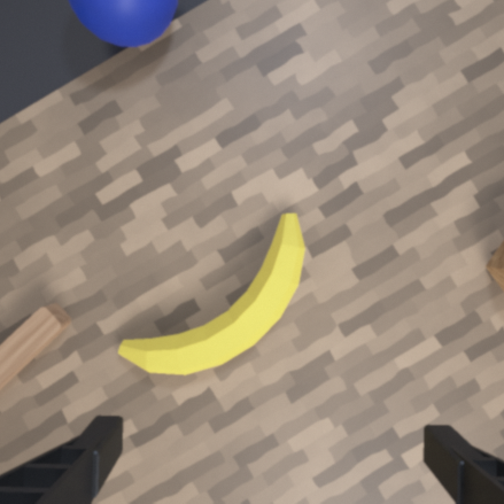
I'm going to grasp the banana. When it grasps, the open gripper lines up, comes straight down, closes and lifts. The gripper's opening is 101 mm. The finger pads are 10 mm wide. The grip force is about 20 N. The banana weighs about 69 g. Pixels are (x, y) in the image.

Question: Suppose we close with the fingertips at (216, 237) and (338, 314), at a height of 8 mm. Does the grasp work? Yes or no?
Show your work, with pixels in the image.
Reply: Way in: clear.
The fingers overlap it by 17 mm from their tips.
Width at the pads: 28 mm
Once gripped, the pads press on it about 5° from head-on.
Weight: about 69 g
Center of mass: (231, 316), 43 mm horizontally from the middle of where it's gripped
The pads can hold that.
Answer: Yes
